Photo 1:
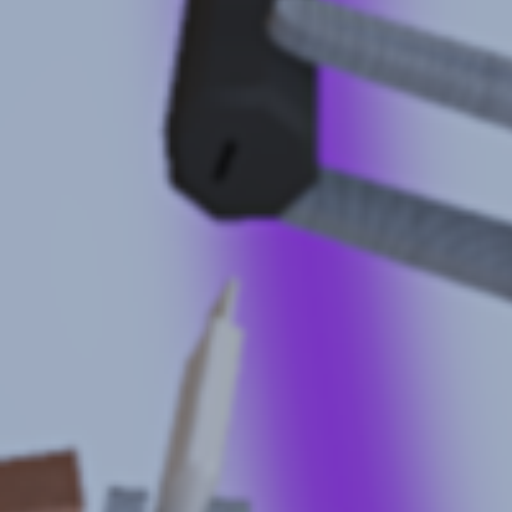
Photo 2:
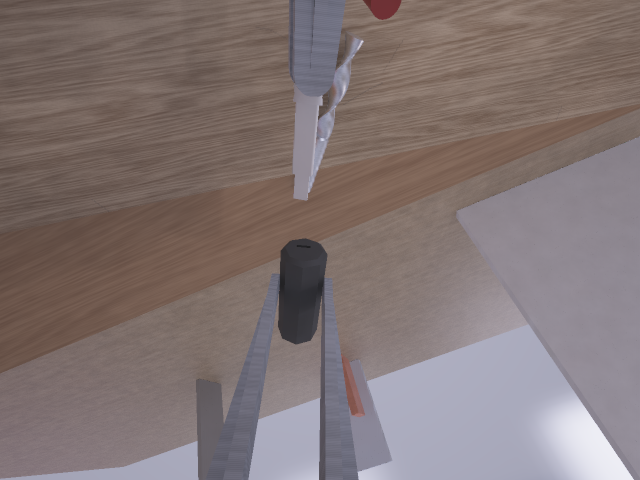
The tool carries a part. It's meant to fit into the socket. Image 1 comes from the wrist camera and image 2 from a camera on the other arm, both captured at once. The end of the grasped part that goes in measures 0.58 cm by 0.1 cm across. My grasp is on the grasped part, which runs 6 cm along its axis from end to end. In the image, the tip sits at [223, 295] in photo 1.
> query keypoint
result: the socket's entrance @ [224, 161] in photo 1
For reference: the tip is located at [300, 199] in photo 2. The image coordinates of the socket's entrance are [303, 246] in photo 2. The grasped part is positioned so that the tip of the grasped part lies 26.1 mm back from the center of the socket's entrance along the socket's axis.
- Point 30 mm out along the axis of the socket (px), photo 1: [212, 288]
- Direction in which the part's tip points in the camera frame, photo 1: [0.08, -0.52, 0.85]
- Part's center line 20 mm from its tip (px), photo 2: [304, 151]
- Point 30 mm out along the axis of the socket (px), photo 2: [308, 188]
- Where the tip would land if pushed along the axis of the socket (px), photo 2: [296, 248]
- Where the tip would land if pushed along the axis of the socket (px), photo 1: [233, 184]
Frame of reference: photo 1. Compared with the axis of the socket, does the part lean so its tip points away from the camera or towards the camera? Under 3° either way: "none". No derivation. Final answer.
none
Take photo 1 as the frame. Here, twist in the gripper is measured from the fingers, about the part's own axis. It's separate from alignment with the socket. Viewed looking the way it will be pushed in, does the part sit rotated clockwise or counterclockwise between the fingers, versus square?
clockwise
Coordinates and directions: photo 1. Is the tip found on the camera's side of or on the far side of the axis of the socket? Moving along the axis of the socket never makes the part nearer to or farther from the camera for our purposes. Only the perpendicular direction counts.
Far side
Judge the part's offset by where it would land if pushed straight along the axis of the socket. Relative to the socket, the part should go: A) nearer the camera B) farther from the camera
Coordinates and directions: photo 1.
A
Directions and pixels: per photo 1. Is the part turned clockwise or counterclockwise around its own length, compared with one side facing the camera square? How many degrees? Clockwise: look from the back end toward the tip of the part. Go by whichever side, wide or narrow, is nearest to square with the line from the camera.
Can't tell exactly from this view: probably between 35.0° clockwise and 3.0° clockwise. A closer look or another angle would help.
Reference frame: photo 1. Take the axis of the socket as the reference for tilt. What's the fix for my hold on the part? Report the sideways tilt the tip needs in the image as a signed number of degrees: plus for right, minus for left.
-3.2°
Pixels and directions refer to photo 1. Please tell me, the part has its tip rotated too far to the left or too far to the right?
Too far to the right.
